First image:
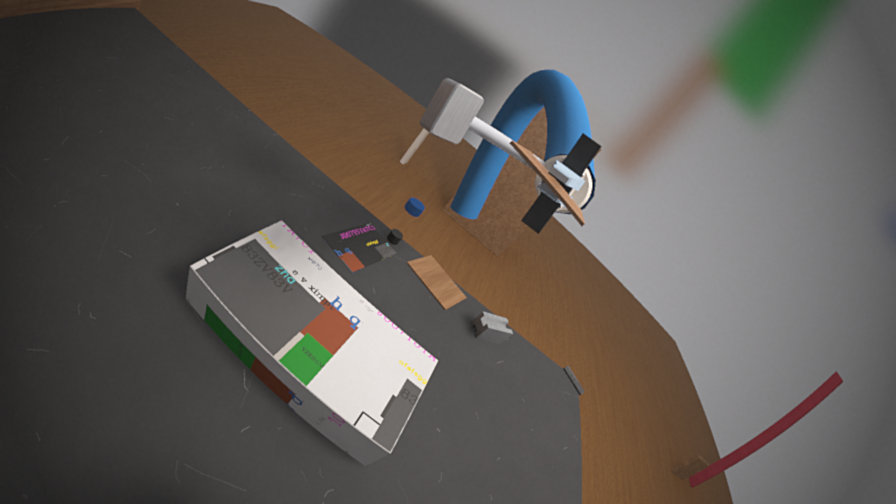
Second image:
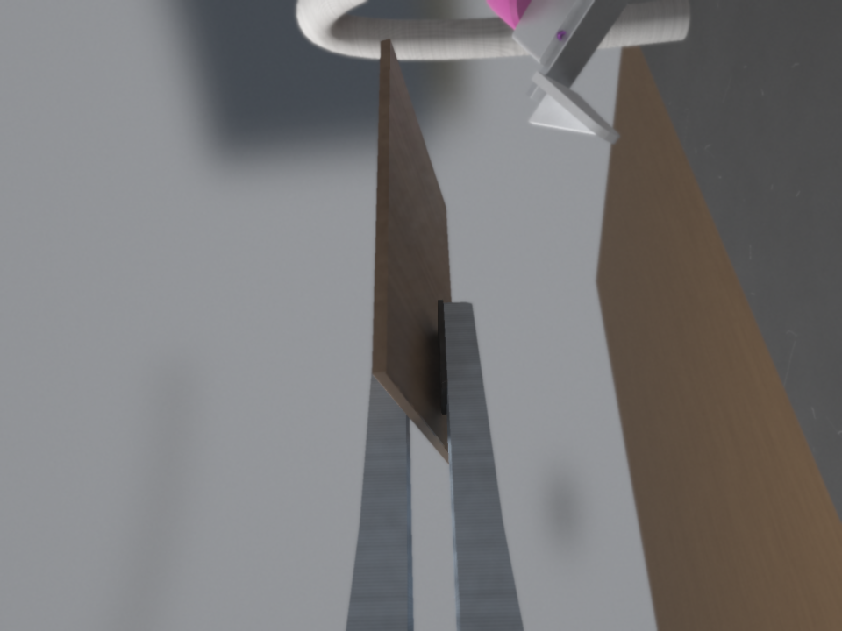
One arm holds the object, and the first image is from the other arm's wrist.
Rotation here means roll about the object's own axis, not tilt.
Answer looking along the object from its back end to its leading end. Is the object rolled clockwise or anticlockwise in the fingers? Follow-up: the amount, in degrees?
13° anticlockwise
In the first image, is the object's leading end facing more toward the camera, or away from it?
Toward
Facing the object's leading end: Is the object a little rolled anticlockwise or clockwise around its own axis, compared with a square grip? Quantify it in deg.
13° clockwise
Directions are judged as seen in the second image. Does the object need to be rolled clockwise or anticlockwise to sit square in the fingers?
Clockwise
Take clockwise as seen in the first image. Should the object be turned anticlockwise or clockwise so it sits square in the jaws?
Anticlockwise
